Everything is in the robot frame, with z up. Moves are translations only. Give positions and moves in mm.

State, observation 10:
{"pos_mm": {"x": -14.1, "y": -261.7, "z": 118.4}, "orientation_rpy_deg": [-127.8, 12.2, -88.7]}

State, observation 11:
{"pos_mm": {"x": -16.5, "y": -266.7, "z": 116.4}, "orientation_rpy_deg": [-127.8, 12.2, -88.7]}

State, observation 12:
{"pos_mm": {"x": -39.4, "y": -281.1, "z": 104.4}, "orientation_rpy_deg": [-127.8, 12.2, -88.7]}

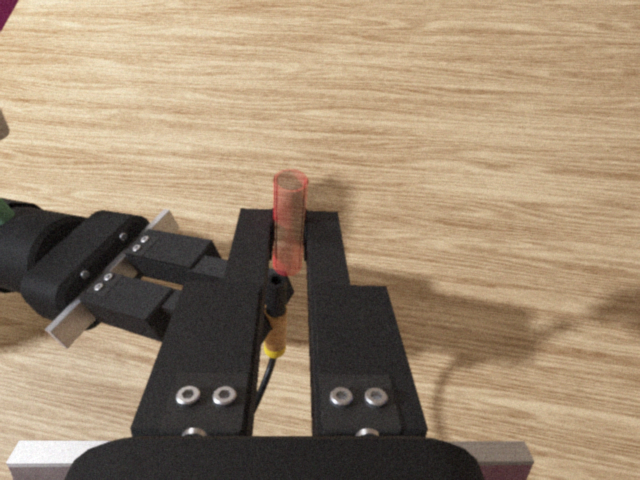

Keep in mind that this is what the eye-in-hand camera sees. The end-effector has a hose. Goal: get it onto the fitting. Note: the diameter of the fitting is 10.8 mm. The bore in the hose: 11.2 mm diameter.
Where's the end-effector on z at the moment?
104.4

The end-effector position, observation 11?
{"x": -16.5, "y": -266.7, "z": 116.4}
